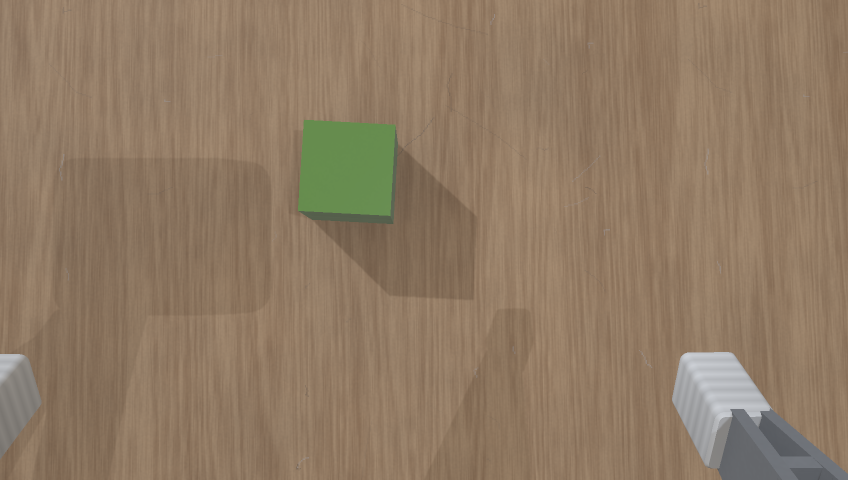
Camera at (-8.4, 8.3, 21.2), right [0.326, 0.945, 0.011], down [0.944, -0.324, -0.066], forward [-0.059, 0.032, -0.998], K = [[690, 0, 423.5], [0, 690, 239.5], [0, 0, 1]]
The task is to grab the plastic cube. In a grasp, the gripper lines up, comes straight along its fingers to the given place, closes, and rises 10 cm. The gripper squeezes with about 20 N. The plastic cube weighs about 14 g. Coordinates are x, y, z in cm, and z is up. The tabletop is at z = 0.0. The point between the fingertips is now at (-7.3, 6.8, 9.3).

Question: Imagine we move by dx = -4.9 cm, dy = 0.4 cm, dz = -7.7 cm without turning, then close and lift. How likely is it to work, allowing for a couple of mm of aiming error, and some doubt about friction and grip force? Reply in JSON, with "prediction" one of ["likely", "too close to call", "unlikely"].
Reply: {"prediction": "likely"}

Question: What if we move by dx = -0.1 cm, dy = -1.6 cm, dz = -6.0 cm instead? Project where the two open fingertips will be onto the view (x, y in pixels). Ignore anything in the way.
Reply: (103, 364) and (526, 363)

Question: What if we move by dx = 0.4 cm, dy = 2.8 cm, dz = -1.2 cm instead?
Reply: (223, 343) and (799, 341)
